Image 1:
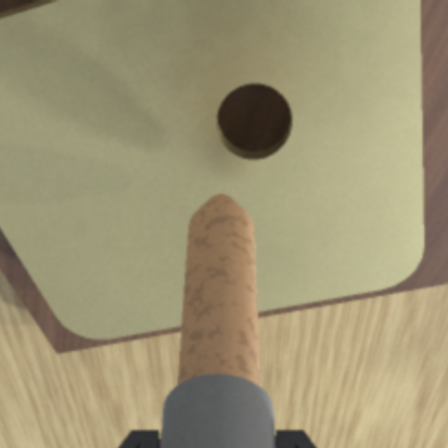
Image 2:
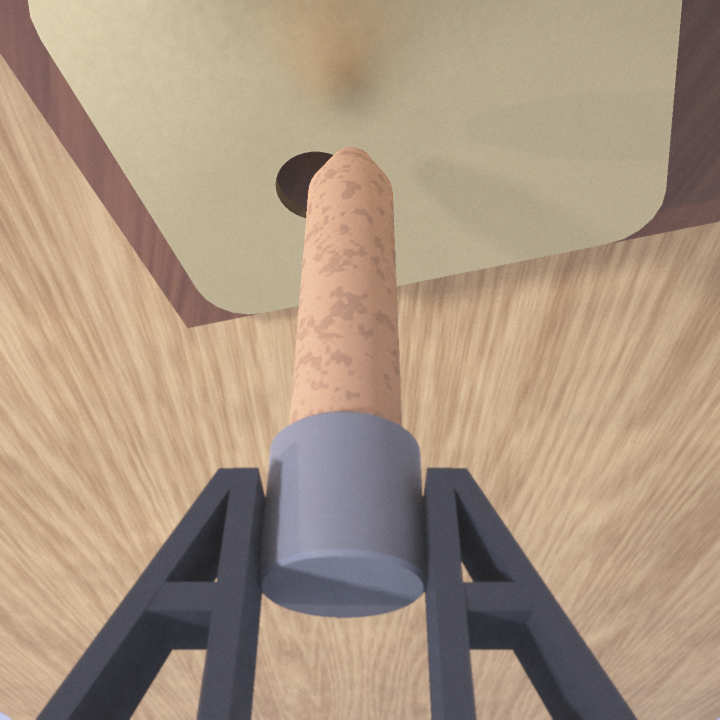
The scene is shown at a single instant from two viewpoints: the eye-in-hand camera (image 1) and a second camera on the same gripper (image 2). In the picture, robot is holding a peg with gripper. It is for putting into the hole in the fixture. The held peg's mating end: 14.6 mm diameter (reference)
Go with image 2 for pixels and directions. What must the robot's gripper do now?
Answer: Move the peg 6.5 mm to the left and 14.0 mm away from the viewer. Then guide it straight in.
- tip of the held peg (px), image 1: (221,208)
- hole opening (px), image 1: (254,123)
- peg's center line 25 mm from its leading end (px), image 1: (220,277)
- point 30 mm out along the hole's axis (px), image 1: (254,198)
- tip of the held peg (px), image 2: (351,164)
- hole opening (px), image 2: (317,187)
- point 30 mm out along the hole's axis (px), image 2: (313,290)
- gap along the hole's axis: 11.9 mm
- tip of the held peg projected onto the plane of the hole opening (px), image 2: (350,127)
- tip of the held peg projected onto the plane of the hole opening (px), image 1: (223,180)
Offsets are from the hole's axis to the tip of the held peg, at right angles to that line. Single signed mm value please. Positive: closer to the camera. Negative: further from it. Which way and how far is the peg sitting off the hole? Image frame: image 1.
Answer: -13.9
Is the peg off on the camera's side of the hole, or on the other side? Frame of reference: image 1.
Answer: the other side
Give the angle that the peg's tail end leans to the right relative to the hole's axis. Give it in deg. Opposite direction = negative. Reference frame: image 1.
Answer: 1.3
